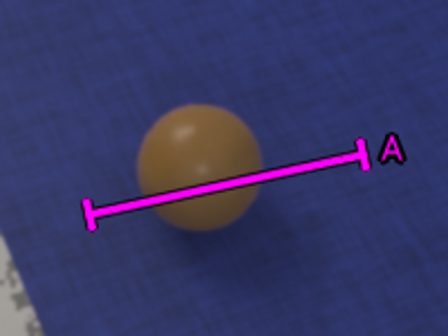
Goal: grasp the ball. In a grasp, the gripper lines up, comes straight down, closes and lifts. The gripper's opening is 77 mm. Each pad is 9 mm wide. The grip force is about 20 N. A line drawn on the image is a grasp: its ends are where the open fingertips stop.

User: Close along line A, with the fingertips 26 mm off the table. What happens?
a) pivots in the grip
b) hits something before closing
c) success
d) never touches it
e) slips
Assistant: e
